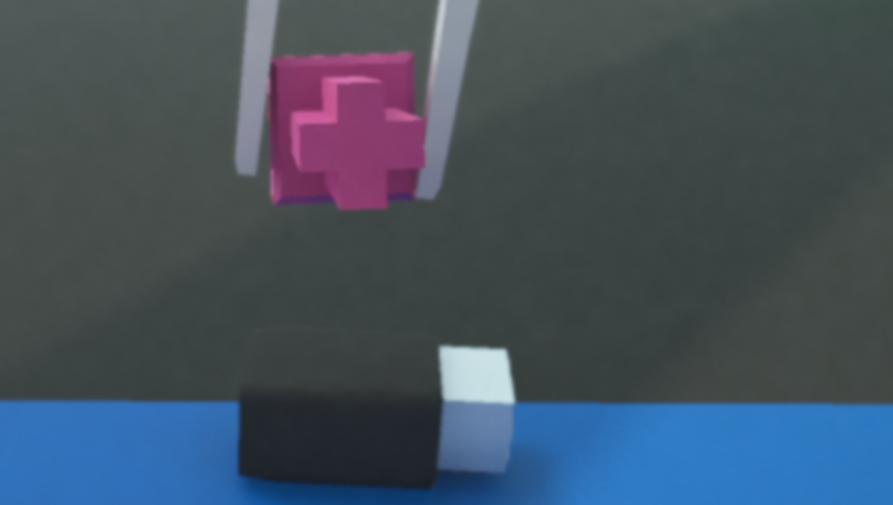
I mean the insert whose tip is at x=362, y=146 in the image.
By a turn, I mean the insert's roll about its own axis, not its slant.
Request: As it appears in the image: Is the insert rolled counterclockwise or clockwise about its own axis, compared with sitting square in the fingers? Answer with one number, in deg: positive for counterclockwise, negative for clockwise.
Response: 10
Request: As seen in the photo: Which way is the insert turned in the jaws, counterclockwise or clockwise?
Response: Counterclockwise
